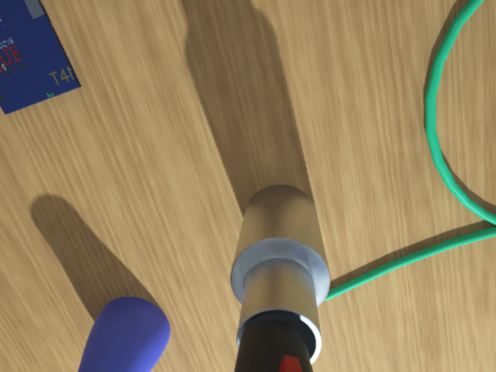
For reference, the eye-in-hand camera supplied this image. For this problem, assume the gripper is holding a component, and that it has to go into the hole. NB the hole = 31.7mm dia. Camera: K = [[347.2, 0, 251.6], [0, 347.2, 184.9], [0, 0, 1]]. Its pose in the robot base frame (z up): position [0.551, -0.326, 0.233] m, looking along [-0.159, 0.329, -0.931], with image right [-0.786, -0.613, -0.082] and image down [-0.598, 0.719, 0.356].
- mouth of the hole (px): (278, 343)
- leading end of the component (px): (272, 346)
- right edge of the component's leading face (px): (305, 346)
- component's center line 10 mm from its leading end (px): (273, 366)
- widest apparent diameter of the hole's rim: 75 px
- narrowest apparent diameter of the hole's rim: 58 px
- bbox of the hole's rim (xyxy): [241, 313, 316, 371]
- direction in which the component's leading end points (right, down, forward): [0.03, -0.36, 0.93]
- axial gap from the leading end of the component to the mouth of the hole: 2.2 mm
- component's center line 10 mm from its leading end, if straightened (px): (271, 366)
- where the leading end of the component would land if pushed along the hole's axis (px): (272, 342)
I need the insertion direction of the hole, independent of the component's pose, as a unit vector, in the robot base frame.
[0.00, 0.00, -1.00]
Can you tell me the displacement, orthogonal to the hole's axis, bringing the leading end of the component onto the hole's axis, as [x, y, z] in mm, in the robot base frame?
[-2.3, -1.2, 0.0]
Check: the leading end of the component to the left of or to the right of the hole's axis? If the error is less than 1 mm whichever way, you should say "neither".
left
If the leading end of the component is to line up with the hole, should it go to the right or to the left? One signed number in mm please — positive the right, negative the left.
2.6
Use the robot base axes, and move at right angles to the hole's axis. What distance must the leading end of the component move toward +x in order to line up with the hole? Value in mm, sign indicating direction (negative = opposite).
-2.3
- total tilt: 3.0 degrees
